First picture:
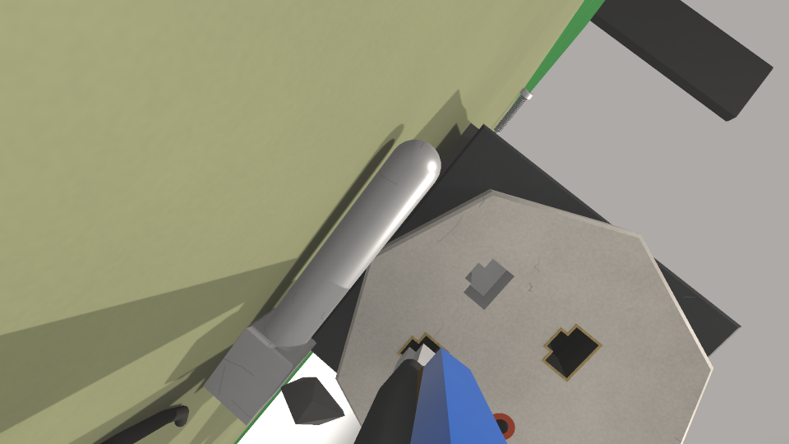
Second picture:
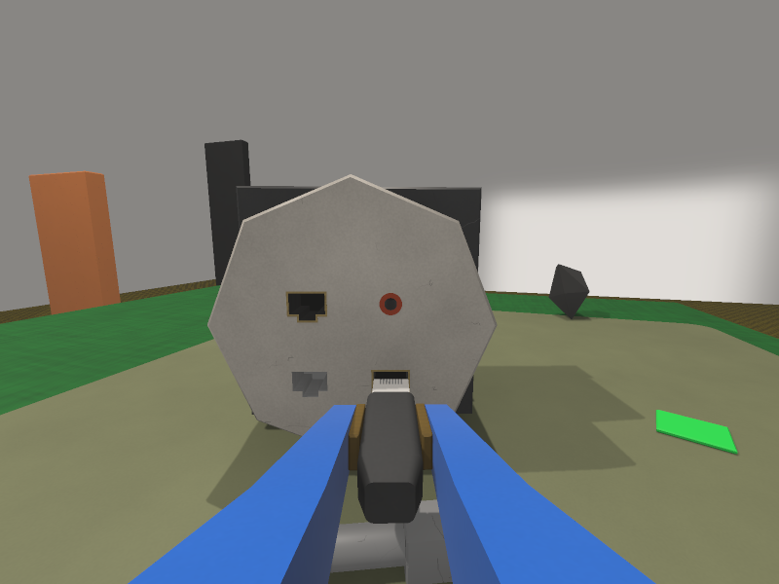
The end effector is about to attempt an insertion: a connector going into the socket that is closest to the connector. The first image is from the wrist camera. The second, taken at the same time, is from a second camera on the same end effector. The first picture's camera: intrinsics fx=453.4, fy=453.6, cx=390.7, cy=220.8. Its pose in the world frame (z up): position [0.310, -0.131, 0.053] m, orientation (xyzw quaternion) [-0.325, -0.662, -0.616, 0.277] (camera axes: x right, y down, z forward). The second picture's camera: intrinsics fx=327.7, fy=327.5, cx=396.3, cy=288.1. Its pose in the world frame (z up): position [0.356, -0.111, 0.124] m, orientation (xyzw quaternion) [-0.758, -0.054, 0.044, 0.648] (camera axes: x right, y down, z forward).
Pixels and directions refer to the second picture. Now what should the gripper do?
It's lined up and straight, so push it straight in.
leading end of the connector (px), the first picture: [419, 366]
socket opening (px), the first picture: [422, 359]
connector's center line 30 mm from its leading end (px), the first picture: [401, 424]
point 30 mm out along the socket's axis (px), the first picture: [405, 413]
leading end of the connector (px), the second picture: [391, 387]
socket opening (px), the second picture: [390, 381]
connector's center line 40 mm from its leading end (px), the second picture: [390, 470]
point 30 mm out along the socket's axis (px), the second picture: [390, 430]
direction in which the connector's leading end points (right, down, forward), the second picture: [-0.01, -0.16, 0.99]
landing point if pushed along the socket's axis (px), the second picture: [391, 381]
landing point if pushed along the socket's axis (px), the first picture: [421, 359]
